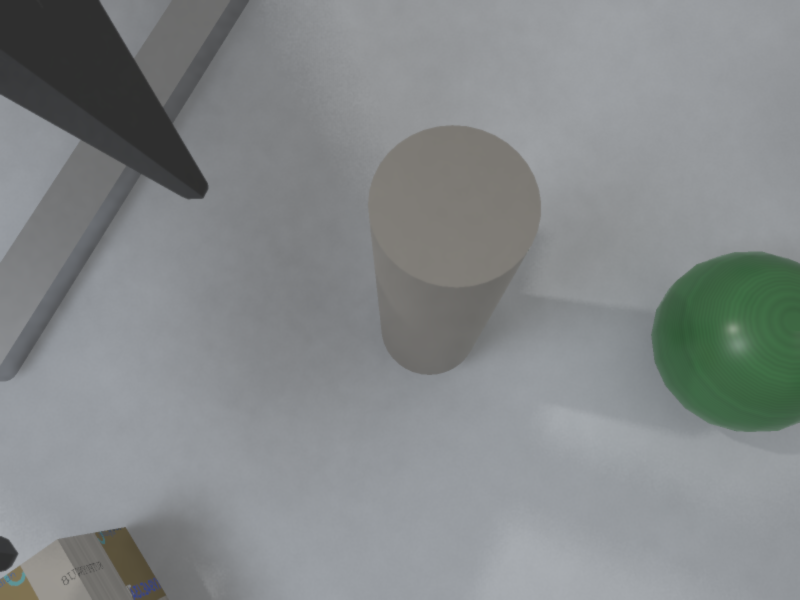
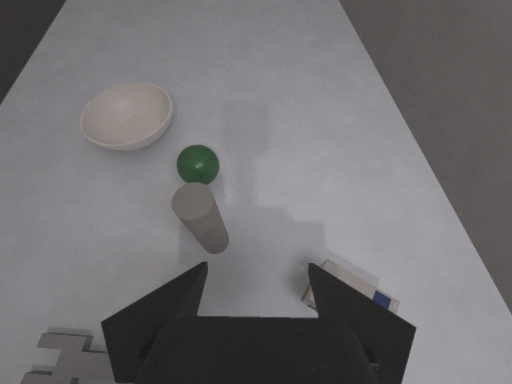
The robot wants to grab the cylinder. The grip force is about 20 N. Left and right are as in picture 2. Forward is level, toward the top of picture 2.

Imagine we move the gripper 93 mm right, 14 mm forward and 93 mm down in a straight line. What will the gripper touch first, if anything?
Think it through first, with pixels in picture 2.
Path of the gripper's tip: [257, 266] to [346, 268]
Height above the table: 98 mm to 6 mm
After 78 mm, a finger hits the box at [358, 277].
Answer: The box
